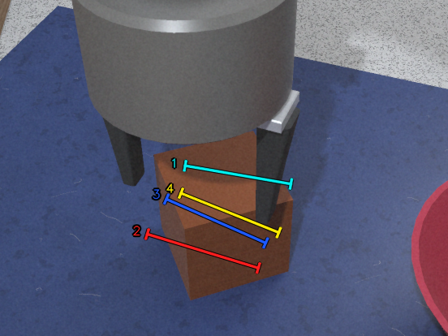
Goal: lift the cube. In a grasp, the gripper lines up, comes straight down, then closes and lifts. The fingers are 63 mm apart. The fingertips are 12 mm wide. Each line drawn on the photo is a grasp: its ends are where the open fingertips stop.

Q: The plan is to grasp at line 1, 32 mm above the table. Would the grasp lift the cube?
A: No.
